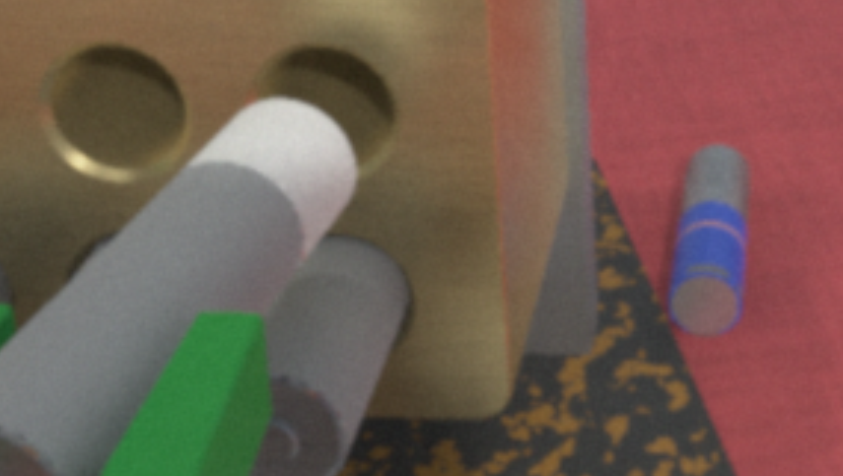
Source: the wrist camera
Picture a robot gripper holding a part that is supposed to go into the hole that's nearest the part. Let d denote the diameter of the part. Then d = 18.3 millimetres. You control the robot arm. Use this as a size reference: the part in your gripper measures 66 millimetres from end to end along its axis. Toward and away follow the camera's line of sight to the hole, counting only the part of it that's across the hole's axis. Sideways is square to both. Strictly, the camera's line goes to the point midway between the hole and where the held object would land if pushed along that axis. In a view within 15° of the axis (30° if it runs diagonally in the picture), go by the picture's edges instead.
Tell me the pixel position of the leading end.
(290, 162)
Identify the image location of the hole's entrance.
(323, 114)
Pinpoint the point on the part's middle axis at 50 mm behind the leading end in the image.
(77, 404)
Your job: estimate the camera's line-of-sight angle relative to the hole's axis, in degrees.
32°
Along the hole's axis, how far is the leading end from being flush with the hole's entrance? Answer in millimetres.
13.1 mm
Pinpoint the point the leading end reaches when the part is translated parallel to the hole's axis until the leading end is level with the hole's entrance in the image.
(319, 114)
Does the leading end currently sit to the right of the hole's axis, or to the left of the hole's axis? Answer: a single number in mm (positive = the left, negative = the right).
0.4
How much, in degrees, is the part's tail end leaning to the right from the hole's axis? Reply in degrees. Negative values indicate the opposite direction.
-6
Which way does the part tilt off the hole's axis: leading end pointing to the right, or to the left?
right
